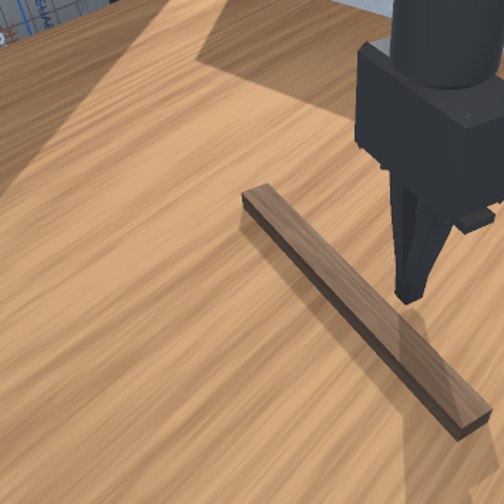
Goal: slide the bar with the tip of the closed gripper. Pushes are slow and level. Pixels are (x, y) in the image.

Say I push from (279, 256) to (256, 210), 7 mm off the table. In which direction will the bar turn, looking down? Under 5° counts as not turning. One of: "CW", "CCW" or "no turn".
no turn
